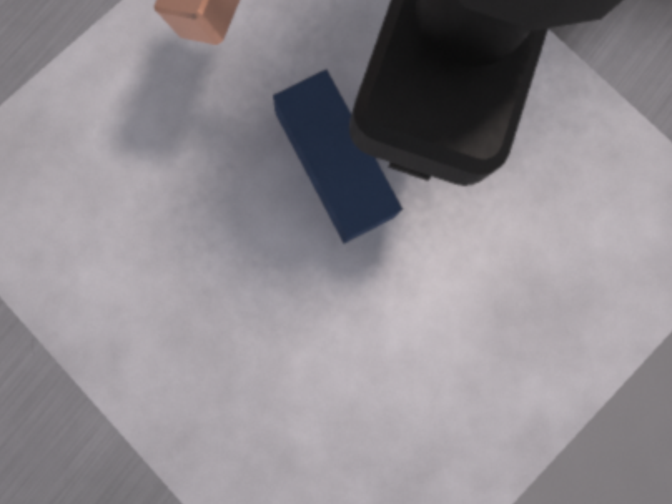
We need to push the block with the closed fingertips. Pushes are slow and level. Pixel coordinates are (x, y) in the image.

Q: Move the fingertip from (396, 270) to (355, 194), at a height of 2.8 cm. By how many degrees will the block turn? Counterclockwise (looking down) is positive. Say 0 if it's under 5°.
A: 0
